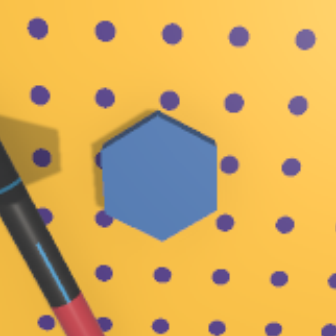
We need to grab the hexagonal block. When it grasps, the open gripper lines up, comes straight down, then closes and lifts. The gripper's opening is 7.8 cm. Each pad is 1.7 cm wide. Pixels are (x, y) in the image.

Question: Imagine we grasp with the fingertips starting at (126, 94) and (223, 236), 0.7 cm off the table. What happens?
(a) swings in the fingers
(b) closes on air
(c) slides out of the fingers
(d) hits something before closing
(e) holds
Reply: e
